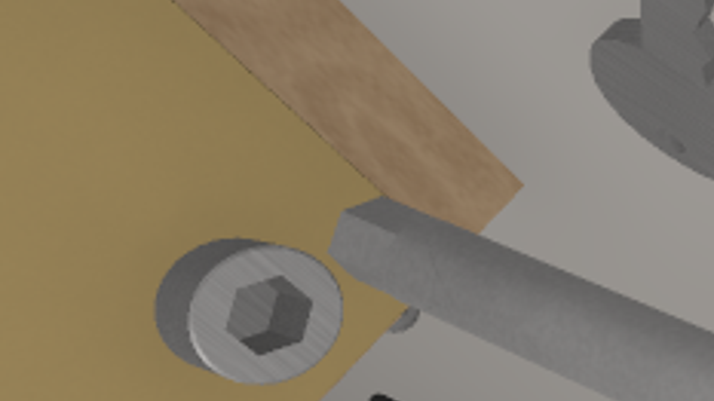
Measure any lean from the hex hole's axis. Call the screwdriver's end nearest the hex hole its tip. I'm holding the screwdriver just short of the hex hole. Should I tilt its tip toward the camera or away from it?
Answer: Away from the camera.
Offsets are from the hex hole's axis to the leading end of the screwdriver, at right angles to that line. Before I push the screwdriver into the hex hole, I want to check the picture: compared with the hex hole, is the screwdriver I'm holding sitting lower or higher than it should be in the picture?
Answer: higher
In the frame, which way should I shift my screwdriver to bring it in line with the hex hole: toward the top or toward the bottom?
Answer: bottom
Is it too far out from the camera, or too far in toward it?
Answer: Too far in toward the camera, 3.6 mm.
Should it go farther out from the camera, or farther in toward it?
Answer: Farther out from the camera, 3.6 mm.
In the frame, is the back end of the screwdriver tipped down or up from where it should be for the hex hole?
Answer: down
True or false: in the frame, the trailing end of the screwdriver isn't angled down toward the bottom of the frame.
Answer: False
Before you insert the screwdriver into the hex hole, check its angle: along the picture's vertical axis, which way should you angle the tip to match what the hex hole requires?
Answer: Down
